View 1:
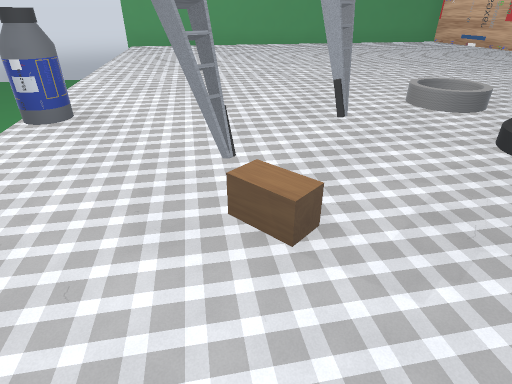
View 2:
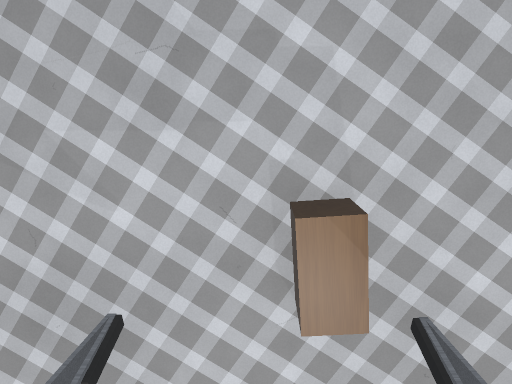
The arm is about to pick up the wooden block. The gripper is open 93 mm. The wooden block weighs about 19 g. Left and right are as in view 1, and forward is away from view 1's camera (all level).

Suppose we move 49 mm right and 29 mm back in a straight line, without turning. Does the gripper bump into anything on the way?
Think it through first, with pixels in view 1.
Path of the gripper's tip: (294, 133) to (400, 153)
Height above the table: 44 mm to 44 mm
Nothing is in the way.
Answer: No.
